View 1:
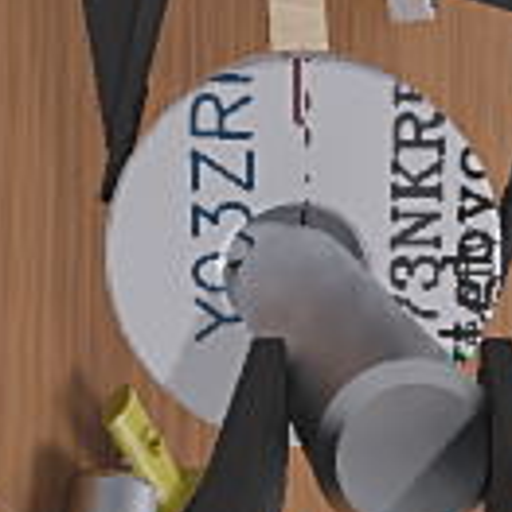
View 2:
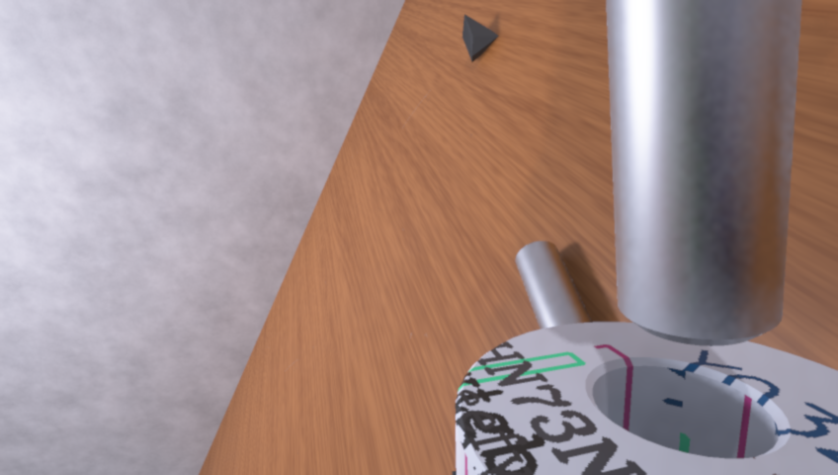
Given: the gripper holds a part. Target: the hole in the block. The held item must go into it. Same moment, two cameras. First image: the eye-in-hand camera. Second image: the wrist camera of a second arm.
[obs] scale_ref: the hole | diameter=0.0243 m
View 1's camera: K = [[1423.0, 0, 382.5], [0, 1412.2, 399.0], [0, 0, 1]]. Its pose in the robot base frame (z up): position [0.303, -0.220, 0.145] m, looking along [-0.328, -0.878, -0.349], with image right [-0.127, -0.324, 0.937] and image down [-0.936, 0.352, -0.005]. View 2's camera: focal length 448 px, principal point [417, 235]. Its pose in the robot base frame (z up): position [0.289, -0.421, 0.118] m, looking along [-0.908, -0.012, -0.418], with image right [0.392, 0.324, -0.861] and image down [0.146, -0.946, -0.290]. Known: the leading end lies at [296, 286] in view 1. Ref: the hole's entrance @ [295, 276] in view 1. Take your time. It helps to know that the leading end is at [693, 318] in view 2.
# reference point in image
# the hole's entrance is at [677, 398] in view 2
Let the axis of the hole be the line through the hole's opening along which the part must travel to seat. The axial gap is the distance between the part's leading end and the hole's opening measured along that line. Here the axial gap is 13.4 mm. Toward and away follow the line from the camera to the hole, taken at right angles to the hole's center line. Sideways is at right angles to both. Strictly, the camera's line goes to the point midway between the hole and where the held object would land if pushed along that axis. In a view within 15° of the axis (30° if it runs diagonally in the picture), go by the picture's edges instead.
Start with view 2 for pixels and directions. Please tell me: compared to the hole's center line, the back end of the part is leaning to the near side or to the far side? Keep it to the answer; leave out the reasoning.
near side

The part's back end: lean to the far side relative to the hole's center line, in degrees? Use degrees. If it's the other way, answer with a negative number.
-6

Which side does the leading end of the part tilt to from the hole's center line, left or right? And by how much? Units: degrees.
4 degrees right

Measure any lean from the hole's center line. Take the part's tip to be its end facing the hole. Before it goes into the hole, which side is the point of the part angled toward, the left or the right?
It's angled toward the right.
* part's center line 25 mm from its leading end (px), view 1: [320, 321]
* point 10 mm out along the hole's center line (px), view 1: [296, 289]
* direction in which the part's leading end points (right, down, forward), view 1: [-0.19, -0.27, 0.94]
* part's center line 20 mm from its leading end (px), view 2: [694, 180]
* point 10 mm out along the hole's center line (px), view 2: [683, 336]
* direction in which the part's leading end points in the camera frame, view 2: [0.15, 0.96, 0.25]
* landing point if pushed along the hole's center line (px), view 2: [684, 402]
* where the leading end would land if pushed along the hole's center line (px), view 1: [295, 269]
